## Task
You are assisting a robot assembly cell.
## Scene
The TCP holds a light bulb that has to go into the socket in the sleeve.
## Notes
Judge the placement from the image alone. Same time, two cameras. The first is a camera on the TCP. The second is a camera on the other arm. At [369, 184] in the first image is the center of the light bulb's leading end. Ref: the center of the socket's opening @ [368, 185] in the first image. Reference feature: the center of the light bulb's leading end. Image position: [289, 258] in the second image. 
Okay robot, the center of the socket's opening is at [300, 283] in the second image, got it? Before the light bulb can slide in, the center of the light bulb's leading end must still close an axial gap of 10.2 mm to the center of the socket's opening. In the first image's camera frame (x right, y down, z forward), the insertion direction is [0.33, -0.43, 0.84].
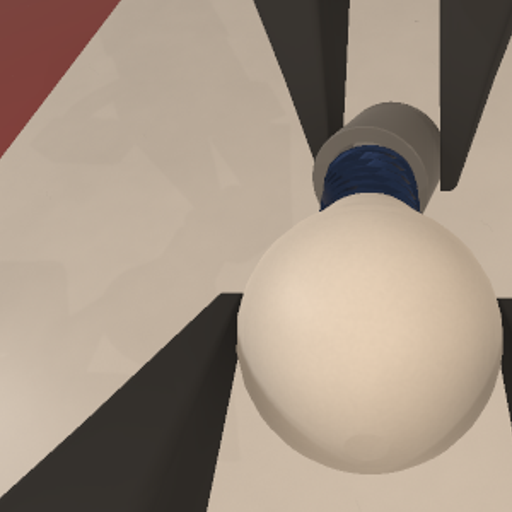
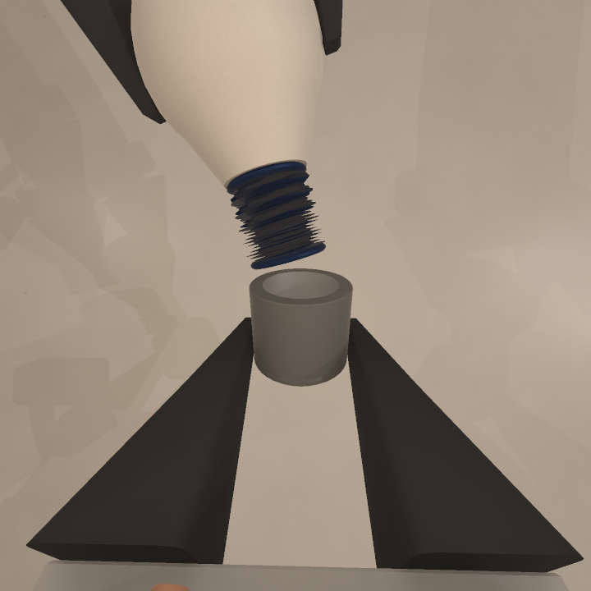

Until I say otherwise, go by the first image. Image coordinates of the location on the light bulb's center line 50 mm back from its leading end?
[368, 309]
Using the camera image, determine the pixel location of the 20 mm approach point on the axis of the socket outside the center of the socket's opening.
[346, 213]
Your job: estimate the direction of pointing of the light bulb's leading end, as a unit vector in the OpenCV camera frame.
[0.05, -0.57, 0.82]
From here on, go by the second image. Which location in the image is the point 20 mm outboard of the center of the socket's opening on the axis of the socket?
[301, 226]
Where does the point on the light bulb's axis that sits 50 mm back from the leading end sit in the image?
[241, 90]
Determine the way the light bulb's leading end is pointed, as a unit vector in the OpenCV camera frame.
[0.27, 0.94, 0.20]
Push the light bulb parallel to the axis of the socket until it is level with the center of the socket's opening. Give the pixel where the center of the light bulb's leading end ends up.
[289, 288]
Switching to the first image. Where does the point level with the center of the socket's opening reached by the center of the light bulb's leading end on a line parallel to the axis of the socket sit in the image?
[379, 171]
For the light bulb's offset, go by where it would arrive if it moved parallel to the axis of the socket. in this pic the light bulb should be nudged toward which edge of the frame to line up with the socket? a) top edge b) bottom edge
b
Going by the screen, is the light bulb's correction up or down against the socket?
The correction is down on the screen.
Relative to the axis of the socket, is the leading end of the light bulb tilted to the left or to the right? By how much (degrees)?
Left, 16°
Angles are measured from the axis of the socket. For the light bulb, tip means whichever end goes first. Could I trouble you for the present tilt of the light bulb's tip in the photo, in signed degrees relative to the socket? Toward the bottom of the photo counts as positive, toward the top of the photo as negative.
-8°
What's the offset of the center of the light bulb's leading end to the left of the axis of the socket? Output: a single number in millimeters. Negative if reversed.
-3.4
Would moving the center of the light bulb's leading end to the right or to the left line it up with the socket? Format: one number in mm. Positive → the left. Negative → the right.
3.4
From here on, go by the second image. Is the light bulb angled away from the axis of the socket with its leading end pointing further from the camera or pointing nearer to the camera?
Nearer
